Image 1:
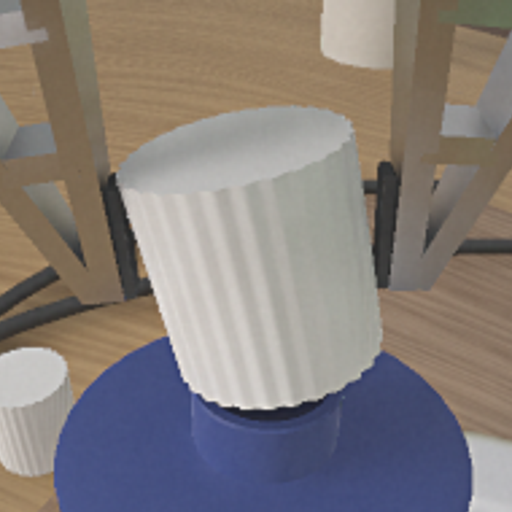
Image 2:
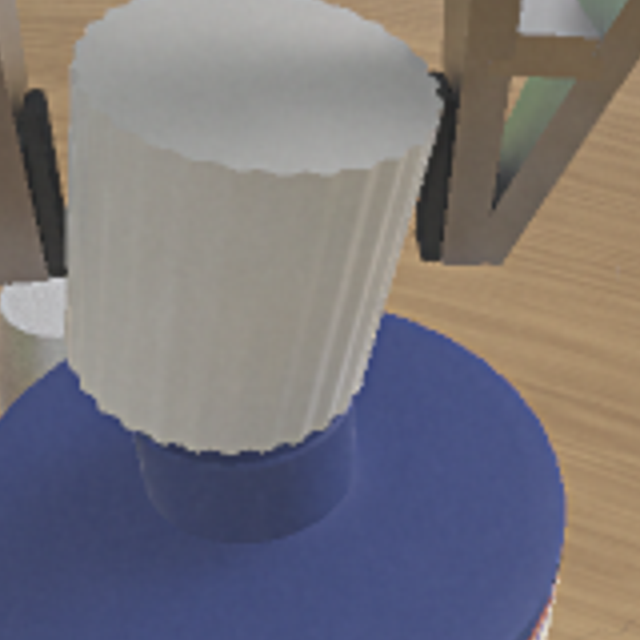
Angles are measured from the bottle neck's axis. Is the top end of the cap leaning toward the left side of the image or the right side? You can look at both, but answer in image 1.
Left side
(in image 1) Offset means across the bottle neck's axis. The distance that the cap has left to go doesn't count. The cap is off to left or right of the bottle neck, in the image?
Right
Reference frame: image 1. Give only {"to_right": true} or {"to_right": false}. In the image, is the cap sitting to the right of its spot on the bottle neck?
{"to_right": true}
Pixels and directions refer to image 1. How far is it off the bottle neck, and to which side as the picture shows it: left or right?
1 mm to the right
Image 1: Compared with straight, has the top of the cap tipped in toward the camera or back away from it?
It has tipped 4 degrees back away from the camera.
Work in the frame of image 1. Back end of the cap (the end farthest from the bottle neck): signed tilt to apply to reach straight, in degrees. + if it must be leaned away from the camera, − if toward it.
-4°
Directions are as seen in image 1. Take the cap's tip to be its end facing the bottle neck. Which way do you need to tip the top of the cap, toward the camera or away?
toward
